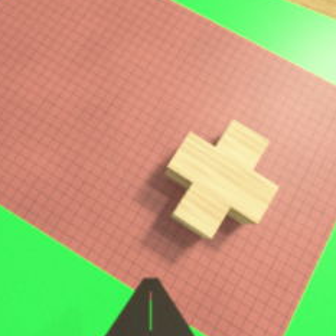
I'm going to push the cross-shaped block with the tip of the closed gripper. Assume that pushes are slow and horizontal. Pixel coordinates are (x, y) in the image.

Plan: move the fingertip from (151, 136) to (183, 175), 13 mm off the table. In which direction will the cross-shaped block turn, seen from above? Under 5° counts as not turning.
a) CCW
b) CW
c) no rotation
a

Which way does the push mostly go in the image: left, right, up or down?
down
